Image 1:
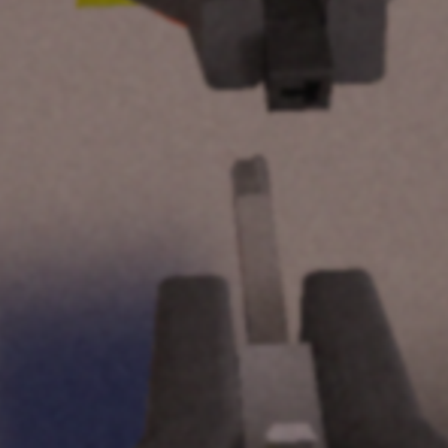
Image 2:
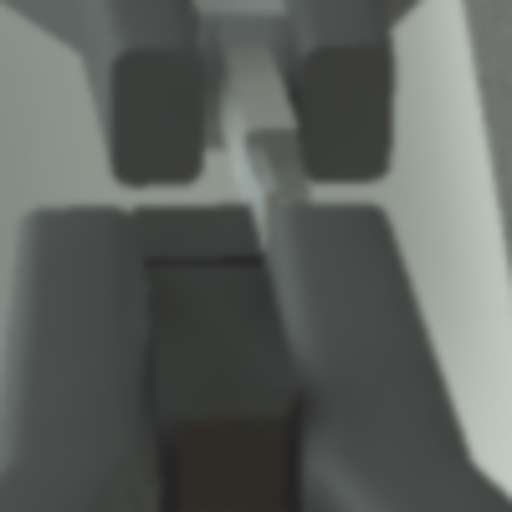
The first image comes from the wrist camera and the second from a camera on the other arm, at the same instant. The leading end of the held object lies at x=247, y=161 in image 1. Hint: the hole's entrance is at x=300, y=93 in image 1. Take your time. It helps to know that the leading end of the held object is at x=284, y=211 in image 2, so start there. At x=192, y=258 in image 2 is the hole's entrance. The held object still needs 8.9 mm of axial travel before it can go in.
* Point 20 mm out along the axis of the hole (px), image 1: x=323, y=233
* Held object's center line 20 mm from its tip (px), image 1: x=265, y=318
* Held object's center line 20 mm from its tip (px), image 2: x=251, y=106
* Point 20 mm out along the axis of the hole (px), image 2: x=168, y=131
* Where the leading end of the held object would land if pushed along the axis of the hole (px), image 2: x=302, y=273
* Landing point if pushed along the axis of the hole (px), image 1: x=240, y=102
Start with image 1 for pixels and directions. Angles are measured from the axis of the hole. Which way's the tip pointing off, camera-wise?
Toward the camera.
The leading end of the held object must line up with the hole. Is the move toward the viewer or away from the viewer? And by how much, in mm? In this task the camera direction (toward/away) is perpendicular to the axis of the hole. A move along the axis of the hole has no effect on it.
0 mm
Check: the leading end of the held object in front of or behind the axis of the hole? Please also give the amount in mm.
0 mm
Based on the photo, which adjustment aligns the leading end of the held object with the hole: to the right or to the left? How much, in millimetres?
8 mm right
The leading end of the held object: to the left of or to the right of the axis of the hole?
Left
